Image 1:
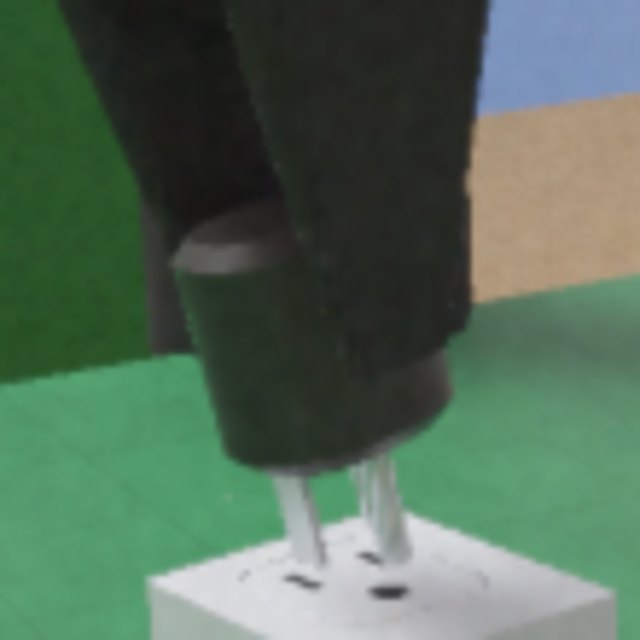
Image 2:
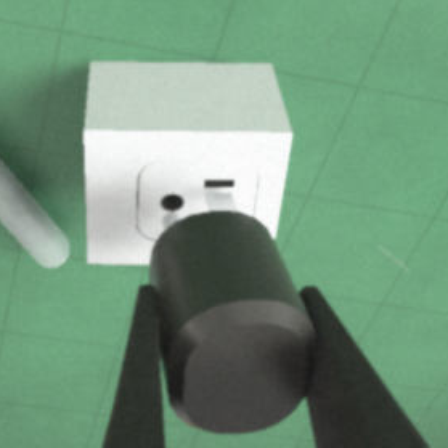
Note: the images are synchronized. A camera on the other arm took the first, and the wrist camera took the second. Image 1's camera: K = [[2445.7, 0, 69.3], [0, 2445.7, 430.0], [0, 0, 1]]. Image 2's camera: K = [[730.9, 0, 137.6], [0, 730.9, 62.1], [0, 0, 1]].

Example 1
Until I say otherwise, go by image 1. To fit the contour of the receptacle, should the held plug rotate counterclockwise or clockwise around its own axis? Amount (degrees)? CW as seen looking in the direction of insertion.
0°

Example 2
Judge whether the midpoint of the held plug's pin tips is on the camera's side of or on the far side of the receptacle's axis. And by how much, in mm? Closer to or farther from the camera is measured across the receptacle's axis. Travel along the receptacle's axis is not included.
1 mm to the far side

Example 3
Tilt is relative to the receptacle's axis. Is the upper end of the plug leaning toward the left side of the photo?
Yes

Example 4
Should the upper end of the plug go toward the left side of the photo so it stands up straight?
No

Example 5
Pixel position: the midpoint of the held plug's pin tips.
[371, 553]

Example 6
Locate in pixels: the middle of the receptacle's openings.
[362, 580]

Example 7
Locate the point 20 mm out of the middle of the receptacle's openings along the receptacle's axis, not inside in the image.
[355, 441]

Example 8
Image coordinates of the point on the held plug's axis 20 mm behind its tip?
[337, 419]

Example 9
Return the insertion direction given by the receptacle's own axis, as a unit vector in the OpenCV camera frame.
[0.08, 0.95, 0.29]

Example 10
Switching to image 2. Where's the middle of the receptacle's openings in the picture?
[196, 203]

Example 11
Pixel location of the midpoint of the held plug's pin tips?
[195, 218]

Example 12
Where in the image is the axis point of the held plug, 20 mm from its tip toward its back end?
[212, 272]

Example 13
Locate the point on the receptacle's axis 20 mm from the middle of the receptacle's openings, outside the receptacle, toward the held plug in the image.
[203, 266]

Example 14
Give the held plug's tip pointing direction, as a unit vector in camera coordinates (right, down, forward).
[-0.11, -0.39, 0.91]

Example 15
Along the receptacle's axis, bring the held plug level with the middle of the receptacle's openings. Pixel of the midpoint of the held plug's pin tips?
[194, 207]

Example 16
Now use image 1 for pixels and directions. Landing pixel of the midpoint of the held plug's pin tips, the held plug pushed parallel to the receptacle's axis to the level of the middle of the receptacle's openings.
[372, 578]
